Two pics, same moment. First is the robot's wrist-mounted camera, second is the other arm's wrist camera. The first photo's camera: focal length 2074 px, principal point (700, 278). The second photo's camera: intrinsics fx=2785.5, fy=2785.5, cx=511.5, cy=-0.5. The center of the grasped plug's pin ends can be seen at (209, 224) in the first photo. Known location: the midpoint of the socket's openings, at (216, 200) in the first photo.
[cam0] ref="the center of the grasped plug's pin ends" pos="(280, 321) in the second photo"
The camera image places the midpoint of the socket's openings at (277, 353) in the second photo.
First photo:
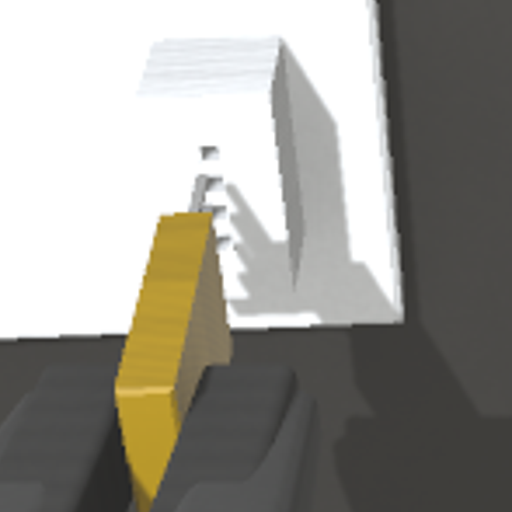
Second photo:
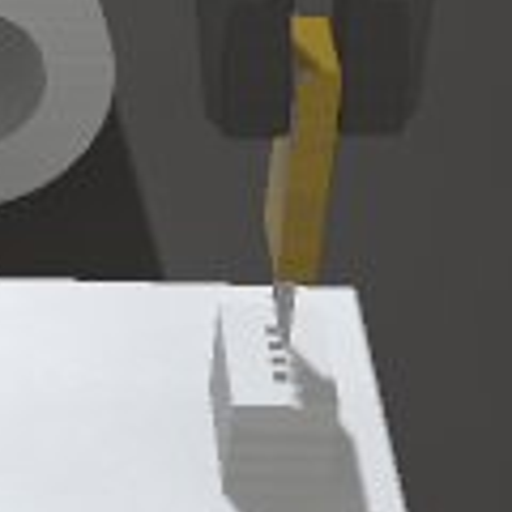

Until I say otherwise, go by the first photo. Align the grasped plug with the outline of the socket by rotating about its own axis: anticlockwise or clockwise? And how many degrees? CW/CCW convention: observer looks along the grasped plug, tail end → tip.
0 degrees
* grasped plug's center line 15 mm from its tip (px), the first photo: (183, 340)
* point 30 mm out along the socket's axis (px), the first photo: (159, 447)
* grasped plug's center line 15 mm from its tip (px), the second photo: (298, 177)
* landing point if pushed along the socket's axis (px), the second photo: (276, 353)
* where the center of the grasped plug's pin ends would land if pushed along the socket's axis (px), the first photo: (215, 200)

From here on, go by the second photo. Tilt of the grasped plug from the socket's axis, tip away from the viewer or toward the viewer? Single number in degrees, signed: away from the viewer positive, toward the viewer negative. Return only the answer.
0

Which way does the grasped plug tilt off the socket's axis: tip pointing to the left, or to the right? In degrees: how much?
0 degrees
